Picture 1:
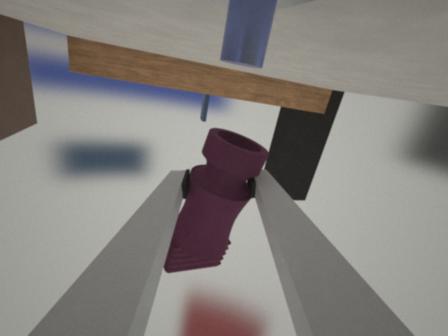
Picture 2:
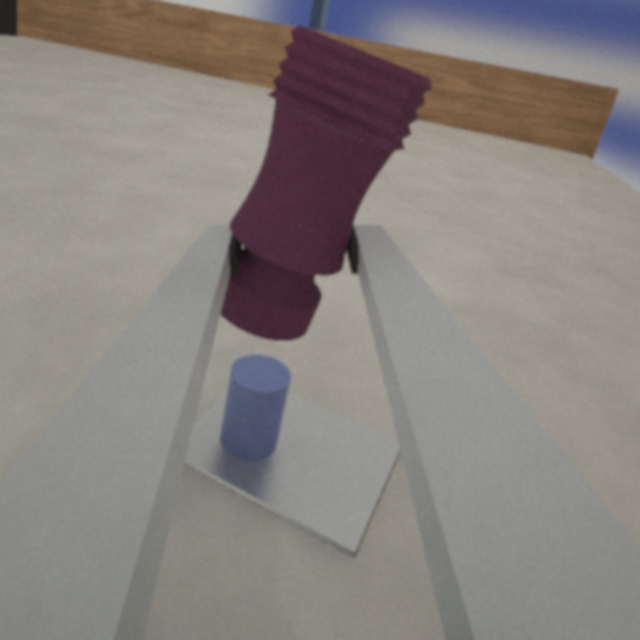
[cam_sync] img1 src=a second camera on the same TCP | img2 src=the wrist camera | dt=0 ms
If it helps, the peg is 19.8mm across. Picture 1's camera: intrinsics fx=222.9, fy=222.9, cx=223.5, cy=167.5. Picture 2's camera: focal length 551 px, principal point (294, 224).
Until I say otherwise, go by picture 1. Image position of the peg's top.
(241, 64)

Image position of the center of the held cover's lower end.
(239, 140)

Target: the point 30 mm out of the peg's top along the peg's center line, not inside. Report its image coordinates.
(229, 128)

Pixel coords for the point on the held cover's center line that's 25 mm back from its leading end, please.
(220, 187)

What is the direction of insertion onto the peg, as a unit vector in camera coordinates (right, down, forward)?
[0.18, -0.91, -0.37]

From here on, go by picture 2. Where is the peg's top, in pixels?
(261, 372)

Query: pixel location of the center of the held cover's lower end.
(260, 309)

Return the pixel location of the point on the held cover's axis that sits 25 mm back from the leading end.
(292, 231)

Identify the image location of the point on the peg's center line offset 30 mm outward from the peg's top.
(276, 291)

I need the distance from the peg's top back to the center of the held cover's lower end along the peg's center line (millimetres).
32

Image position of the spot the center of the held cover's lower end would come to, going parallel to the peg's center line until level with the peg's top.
(243, 401)

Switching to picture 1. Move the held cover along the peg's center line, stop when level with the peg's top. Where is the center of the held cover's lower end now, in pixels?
(255, 64)

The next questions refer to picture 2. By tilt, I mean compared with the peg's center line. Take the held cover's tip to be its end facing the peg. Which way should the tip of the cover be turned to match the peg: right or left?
Right

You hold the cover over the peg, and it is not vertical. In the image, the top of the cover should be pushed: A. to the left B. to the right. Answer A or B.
A

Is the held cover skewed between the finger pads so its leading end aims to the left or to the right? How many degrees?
21° left

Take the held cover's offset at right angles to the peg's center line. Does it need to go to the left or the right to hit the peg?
right

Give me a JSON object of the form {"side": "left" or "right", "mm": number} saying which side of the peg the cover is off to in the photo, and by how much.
{"side": "left", "mm": 4}

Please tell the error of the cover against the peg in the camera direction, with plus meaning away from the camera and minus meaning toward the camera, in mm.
-16 mm

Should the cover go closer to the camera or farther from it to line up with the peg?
Farther
